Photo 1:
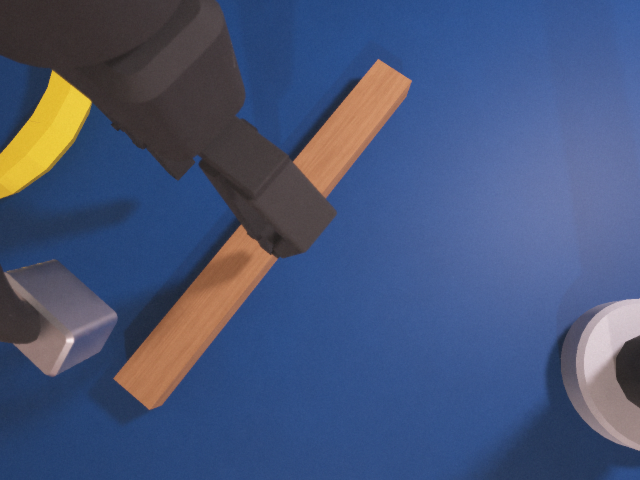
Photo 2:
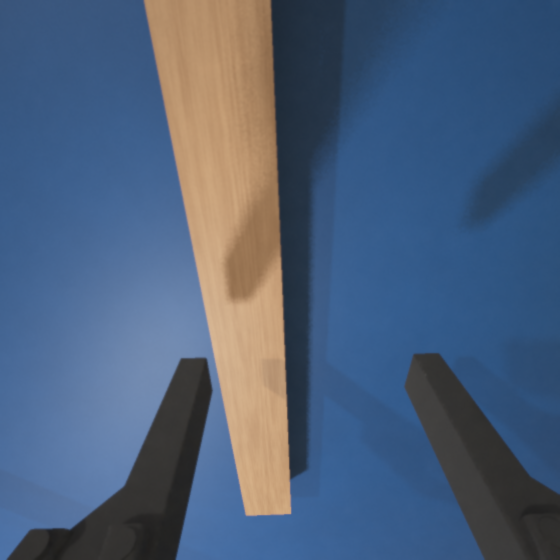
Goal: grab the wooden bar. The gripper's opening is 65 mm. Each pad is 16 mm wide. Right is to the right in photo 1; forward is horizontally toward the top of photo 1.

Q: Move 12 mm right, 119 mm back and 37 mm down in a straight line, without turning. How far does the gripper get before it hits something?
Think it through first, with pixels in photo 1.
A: Path of the gripper's tip: [227, 203] to [248, 406]
Height above the table: 42 mm to 5 mm
After 76 mm, a finger hits the wooden bar at [191, 303].
Answer: About 76 mm
